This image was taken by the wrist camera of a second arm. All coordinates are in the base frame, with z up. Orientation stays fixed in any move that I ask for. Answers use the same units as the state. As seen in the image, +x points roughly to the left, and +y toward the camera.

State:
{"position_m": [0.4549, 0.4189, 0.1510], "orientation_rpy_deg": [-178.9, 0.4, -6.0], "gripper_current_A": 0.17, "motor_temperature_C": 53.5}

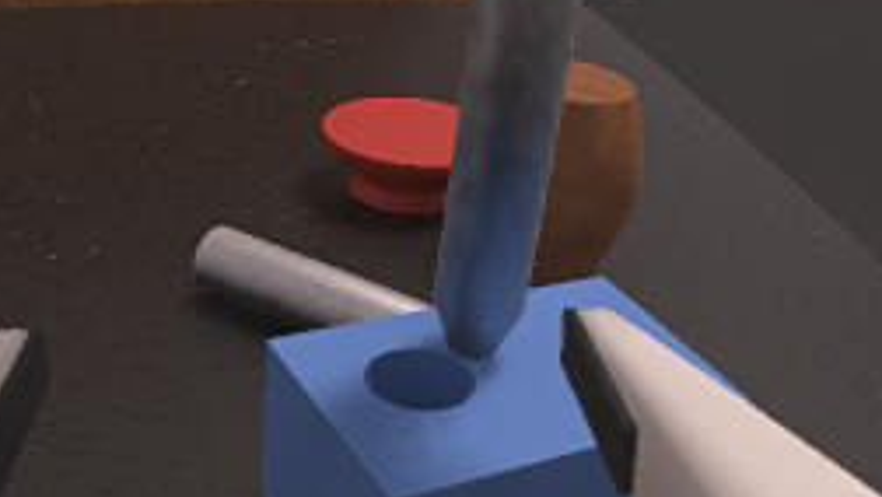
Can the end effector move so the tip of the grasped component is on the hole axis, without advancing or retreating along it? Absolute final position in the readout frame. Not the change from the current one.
[0.4644, 0.4313, 0.1510]
